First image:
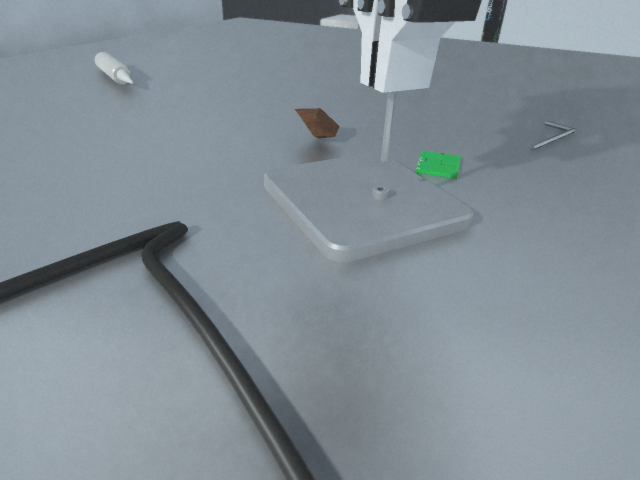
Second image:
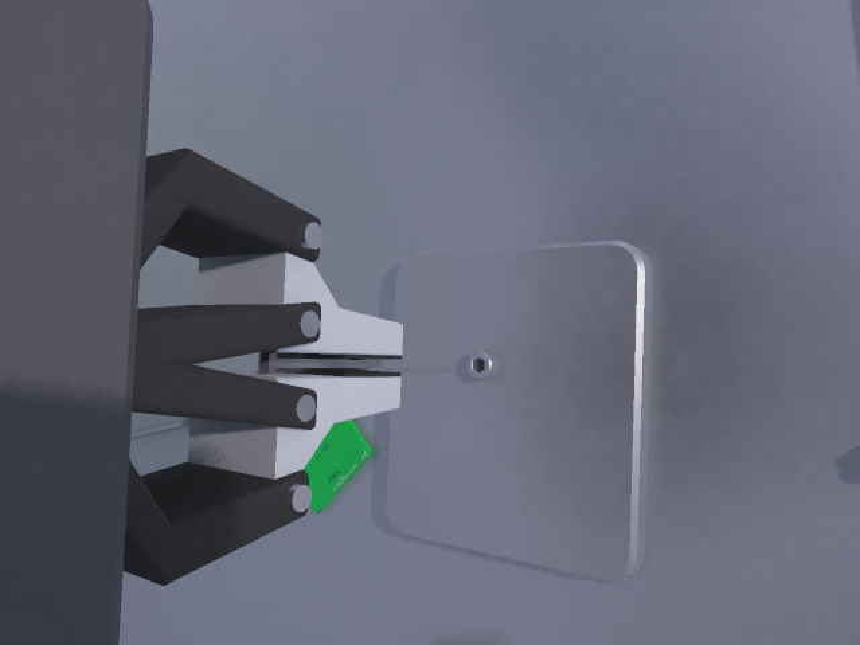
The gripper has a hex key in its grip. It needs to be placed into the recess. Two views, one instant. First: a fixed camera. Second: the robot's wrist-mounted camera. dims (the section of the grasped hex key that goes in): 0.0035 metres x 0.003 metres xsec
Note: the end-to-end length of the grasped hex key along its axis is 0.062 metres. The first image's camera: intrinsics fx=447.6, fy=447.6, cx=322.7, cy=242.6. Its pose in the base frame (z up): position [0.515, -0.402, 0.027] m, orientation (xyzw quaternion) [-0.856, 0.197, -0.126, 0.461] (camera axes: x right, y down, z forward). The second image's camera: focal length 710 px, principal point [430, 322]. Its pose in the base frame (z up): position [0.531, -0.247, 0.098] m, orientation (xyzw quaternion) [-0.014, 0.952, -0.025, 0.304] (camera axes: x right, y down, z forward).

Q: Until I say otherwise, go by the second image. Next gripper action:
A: It's lined up and straight, so slide it straight in.
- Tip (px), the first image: [384, 160]
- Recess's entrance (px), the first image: [381, 188]
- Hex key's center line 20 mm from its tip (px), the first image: [389, 117]
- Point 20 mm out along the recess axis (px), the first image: [385, 149]
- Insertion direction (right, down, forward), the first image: [-0.03, 0.84, 0.54]
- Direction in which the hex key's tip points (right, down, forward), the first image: [-0.03, 0.84, 0.54]
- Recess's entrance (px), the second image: [478, 365]
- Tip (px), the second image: [448, 364]
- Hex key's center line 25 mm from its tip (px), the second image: [387, 364]
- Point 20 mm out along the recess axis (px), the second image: [436, 364]
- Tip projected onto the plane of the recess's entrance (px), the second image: [478, 365]
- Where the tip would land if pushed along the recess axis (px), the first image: [381, 188]

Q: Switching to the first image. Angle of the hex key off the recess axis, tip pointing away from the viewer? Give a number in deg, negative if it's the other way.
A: 0

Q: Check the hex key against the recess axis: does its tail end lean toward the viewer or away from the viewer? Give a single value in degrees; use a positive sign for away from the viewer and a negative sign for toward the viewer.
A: 0
